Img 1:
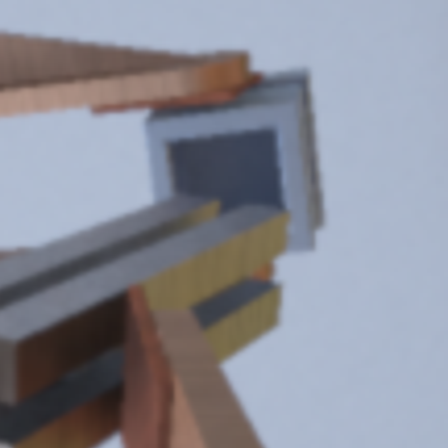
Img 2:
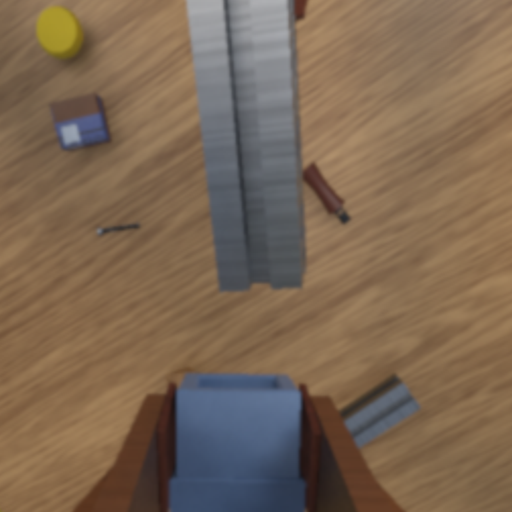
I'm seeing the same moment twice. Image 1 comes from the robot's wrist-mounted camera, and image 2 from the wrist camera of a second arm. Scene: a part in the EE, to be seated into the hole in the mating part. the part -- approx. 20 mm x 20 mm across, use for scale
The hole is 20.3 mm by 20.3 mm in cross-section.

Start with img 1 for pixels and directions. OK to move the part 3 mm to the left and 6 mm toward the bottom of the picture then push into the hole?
Not yet. That move goes the wrong way. Tilt the part's back end 18 degrees to the right and 3 degrees toward the bottom of the picture, pivoting on its tip. Twist it 11 degrees anticlockwise, as seen from its back end. Move the part 3 mm to the left and 6 mm toward the top of the picture. Then slide it straight in.
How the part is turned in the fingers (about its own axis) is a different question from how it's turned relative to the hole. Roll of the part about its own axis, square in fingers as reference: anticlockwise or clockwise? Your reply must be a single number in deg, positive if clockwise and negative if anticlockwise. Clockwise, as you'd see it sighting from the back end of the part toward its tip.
2
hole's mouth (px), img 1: (227, 186)
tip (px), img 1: (228, 258)
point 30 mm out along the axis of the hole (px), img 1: (212, 227)
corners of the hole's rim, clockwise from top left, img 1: (167, 141), (276, 127), (288, 232), (181, 242)
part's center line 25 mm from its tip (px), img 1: (167, 290)
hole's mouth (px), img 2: (237, 381)
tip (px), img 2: (265, 278)
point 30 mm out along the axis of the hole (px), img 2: (238, 262)
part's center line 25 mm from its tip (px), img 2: (257, 175)
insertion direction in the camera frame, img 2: [0.00, 0.99, 0.15]
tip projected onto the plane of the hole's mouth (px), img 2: (263, 380)
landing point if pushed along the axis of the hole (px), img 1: (240, 219)
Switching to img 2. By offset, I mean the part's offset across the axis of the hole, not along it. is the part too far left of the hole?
no
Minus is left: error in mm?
7 mm
